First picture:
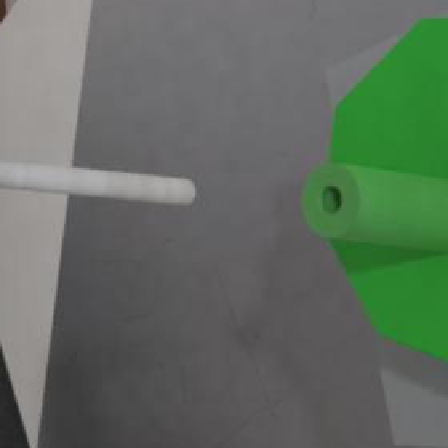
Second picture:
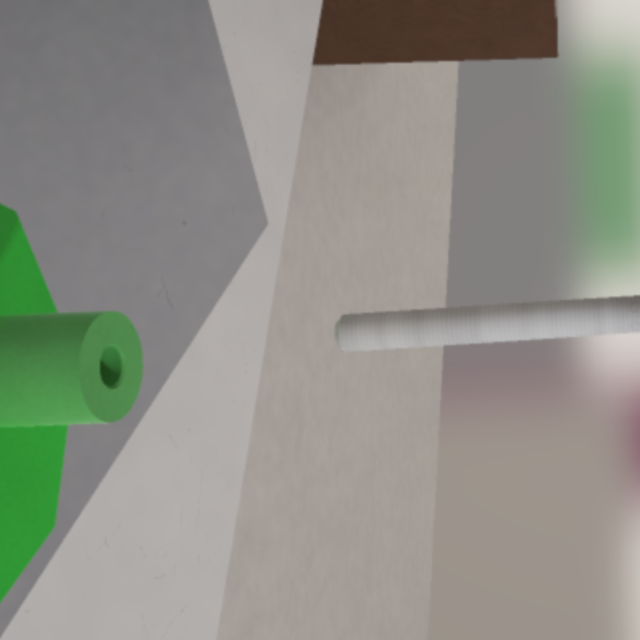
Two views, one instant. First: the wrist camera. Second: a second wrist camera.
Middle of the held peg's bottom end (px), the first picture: (190, 192)
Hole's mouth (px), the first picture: (329, 199)
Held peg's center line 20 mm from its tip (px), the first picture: (93, 183)
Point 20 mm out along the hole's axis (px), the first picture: (239, 187)
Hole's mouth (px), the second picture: (113, 366)
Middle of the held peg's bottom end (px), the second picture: (338, 333)
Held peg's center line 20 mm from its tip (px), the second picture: (490, 323)
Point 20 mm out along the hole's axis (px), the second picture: (269, 359)
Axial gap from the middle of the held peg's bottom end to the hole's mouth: 28.7 mm
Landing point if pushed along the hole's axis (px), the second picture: (114, 342)
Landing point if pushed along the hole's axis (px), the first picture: (320, 209)
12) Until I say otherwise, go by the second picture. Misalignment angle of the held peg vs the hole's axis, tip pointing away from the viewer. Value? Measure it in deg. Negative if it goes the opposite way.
+1
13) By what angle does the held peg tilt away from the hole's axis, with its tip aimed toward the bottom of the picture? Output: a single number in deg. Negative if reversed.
+1
